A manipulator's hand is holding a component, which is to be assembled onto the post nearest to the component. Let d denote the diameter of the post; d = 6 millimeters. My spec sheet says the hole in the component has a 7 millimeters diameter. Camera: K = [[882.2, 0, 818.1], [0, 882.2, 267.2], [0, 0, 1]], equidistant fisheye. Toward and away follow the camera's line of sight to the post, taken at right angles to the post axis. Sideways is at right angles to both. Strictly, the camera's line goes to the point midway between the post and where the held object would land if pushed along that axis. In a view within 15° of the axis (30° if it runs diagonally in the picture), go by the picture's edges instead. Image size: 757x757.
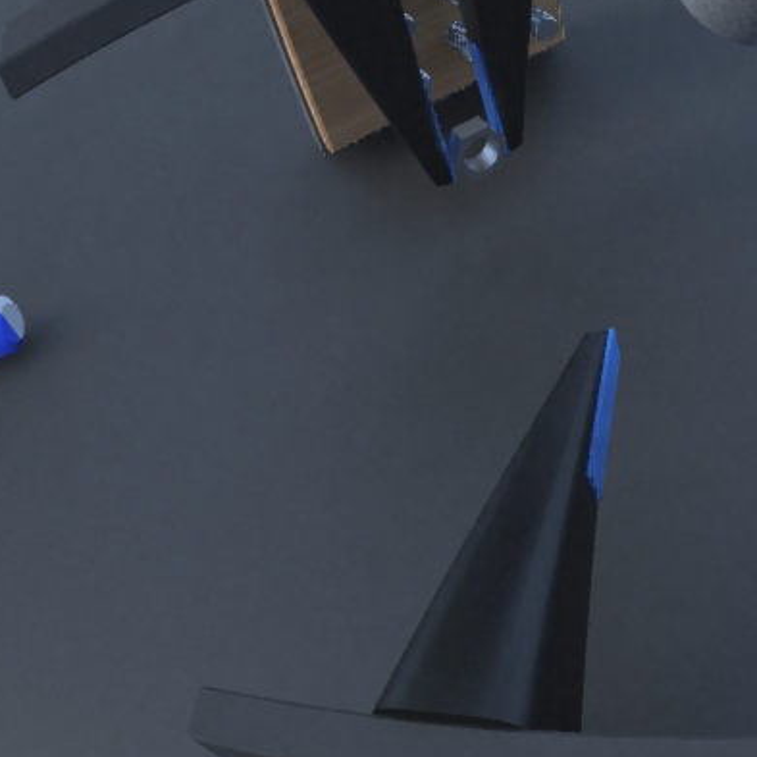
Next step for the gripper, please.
It's lined up and straight, so guide it straight on.
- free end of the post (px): (421, 88)
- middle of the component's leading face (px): (470, 142)
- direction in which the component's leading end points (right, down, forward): [-0.68, -0.52, 0.52]
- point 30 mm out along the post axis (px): (477, 149)
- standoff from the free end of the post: 26.8 mm
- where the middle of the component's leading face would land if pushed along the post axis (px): (421, 88)
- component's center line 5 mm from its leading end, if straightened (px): (481, 154)
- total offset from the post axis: 0.1 mm
